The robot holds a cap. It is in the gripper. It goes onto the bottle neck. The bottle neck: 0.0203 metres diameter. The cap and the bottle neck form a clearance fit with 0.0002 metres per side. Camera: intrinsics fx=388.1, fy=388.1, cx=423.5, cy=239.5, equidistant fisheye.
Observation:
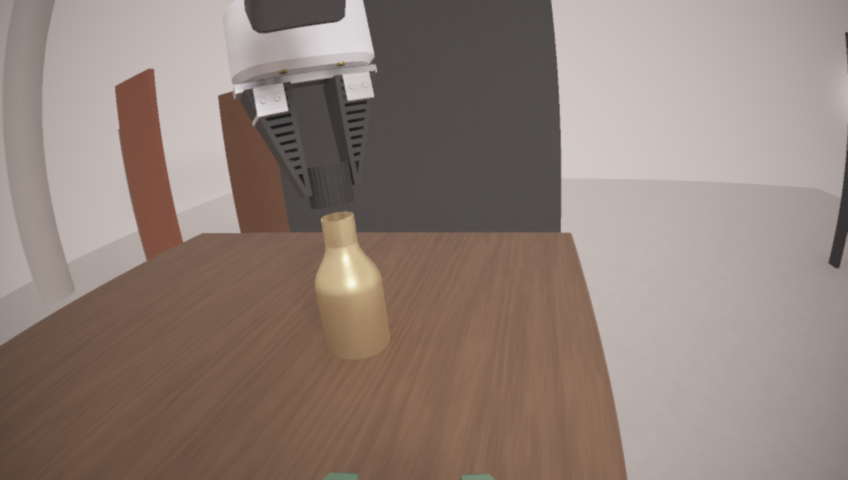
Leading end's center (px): (332, 204)
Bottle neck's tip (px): (337, 216)
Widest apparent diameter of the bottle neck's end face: 32 px
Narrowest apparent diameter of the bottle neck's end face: 8 px
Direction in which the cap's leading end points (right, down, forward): [0.15, 0.96, 0.23]
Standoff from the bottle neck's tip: 8.5 mm
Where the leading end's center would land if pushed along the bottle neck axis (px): (334, 217)
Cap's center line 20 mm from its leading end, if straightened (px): (328, 171)
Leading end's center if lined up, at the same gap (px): (335, 202)
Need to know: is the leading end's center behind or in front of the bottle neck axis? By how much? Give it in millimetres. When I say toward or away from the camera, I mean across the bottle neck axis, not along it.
Hard to tell from this view: somewhere between 9.0 mm in front and 2.0 mm behind. A closer look or another angle would help.
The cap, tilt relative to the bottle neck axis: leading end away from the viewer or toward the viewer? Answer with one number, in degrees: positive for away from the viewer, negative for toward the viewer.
-6
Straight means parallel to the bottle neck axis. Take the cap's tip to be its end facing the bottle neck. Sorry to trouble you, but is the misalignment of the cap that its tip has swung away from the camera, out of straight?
No
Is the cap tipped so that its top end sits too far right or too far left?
left
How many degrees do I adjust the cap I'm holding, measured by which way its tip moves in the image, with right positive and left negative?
-2°
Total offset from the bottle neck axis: 4.0 mm
